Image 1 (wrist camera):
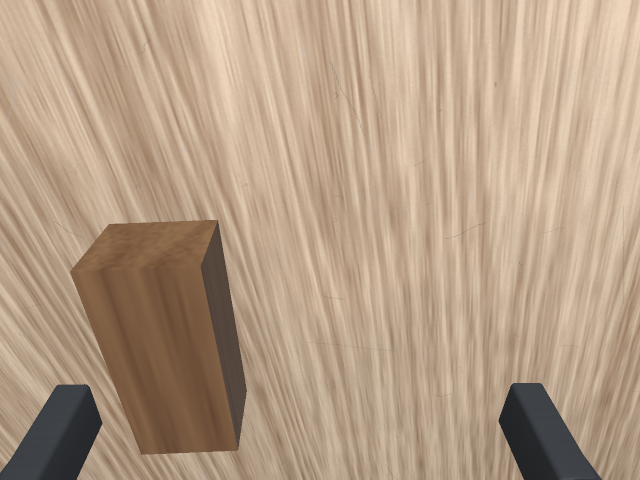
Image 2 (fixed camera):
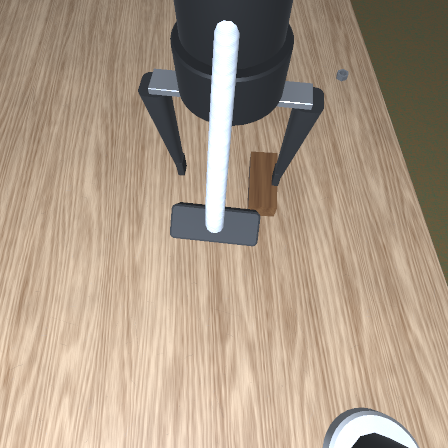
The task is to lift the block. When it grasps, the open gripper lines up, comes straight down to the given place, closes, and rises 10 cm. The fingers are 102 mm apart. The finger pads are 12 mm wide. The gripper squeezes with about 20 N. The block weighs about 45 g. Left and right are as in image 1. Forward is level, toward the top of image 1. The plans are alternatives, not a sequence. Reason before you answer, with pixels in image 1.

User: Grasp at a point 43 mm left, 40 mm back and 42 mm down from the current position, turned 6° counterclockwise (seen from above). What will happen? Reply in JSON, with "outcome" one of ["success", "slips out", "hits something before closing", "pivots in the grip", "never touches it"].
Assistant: Open fingertips: (61, 394) and (328, 374)
Their height above the table: 9 mm
Way in: clear.
The fingers overlap it by 18 mm from their tips.
Width at the pads: 34 mm
Once gripped, the pads press on it head-on.
Weight: about 45 g
Center of mass: (177, 344), 25 mm horizontally from the middle of where it's gripped
The pads can hold that.
Answer: {"outcome": "success"}

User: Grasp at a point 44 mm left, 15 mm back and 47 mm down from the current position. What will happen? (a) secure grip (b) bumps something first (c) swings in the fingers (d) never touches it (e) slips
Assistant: Open fingertips: (38, 325) and (325, 325)
Their height above the table: 4 mm
Way in: clear.
The fingers overlap it by 22 mm from their tips.
Width at the pads: 35 mm
Once gripped, the pads press on it head-on.
Weight: about 45 g
Center of mass: (177, 344), 0 mm horizontally from the middle of where it's gripped
The pads can hold that.
Answer: a

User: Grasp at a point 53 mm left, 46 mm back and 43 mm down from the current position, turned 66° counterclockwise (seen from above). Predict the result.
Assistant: Open fingertips: (138, 464) and (213, 297)
Their height above the table: 7 mm
Way in: a finger hits the block at (215, 341).
Answer: A finger hits the block on the way in.

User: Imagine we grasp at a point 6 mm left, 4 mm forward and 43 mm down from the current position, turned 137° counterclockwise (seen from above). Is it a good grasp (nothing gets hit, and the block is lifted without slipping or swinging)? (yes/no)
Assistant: Open fingertips: (155, 190) and (388, 363)
Their height above the table: 8 mm
Way in: clear.
The fingers overlap it by 19 mm from their tips.
They meet a corner or a slope.
That's too steep for friction to hold.
Answer: no
